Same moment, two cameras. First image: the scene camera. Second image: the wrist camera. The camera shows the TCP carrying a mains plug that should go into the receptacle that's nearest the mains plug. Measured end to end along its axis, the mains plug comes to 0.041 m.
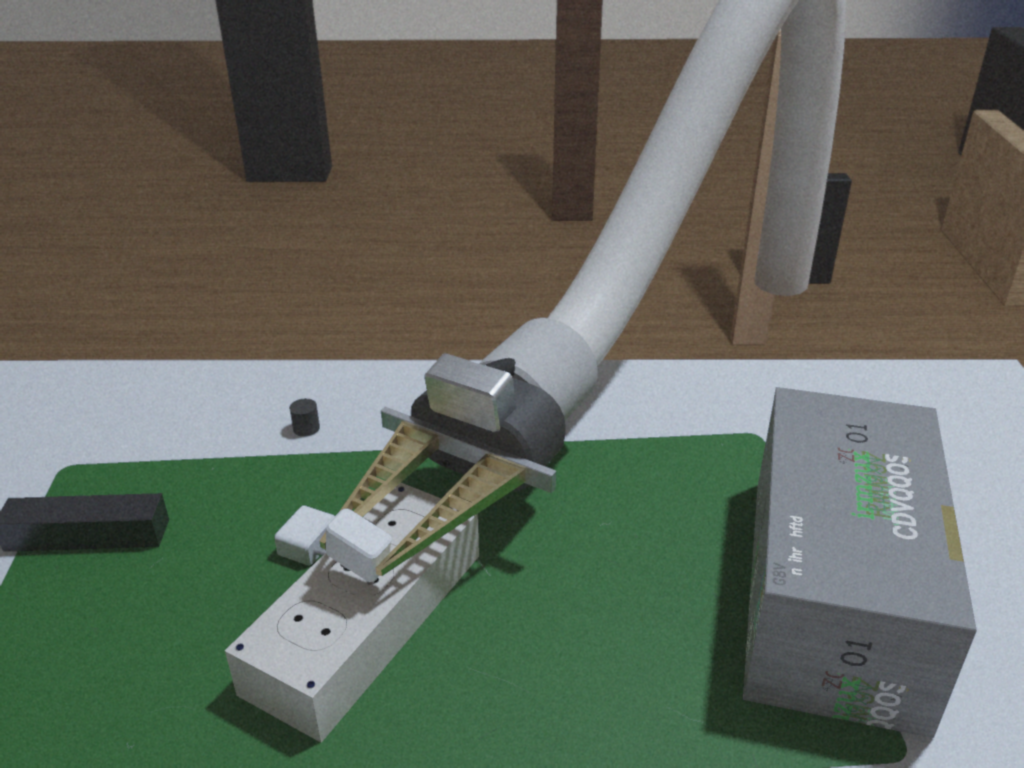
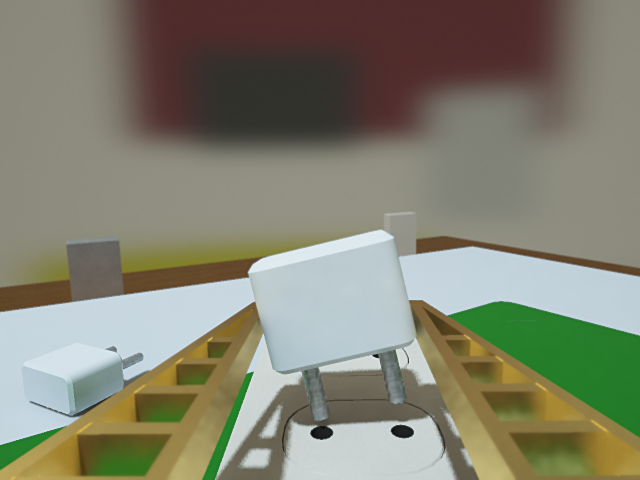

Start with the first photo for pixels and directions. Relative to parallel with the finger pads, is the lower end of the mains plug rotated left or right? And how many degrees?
left, 13°

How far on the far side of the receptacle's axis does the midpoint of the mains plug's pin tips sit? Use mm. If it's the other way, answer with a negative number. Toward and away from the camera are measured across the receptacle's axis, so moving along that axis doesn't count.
-3

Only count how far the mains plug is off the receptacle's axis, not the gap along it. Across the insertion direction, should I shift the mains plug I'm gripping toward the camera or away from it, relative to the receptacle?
I should shift it away from the camera.

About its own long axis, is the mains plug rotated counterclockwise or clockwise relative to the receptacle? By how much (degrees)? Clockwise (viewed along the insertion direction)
clockwise, 1°

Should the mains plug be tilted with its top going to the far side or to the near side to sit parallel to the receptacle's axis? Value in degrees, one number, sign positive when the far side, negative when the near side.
13

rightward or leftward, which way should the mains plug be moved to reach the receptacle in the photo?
rightward

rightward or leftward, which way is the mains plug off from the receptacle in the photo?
leftward

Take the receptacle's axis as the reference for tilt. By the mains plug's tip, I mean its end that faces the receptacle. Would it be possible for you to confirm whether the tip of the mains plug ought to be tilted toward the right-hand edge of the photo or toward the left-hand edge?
It ought to be tilted toward the right-hand edge.

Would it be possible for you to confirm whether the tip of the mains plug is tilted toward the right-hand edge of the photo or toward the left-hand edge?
It is tilted toward the left-hand edge.
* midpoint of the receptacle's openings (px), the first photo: x=361, y=574
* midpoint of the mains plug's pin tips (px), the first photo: x=356, y=573
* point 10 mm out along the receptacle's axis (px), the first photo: x=359, y=561
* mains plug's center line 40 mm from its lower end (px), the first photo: x=358, y=532
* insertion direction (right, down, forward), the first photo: [0.01, 0.82, 0.57]
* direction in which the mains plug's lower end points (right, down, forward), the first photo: [-0.14, 0.69, 0.71]
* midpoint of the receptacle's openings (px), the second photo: x=362, y=432
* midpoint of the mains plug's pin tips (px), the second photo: x=360, y=409
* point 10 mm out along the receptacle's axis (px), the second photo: x=361, y=392
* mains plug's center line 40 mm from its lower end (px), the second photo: x=321, y=249
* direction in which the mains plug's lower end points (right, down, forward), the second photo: [0.24, 0.97, 0.06]
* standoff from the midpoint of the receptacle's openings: 4 mm
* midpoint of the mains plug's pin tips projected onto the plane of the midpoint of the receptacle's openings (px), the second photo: x=360, y=423
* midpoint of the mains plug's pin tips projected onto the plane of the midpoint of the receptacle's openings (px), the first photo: x=357, y=578

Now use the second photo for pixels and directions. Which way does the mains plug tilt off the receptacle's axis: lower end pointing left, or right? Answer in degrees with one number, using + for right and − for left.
13

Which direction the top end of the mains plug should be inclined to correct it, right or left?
It should be inclined to the right.
